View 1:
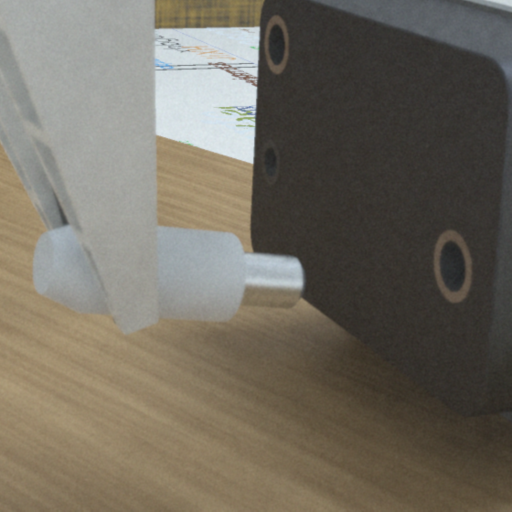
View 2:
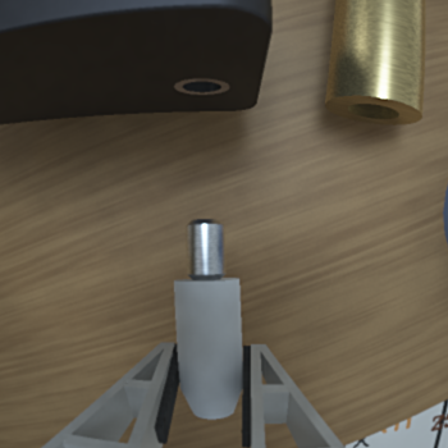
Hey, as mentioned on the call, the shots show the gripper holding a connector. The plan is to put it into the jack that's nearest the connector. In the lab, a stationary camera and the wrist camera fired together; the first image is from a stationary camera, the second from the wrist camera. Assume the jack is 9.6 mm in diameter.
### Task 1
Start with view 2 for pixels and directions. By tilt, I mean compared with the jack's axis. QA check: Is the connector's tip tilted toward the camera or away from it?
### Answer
The tip is tilted 10° away from the camera.
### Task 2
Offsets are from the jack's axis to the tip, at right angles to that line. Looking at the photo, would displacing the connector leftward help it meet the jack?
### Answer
Yes
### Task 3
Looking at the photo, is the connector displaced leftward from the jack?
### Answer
No
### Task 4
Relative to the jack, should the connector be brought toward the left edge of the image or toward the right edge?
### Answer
It should be brought toward the left edge.
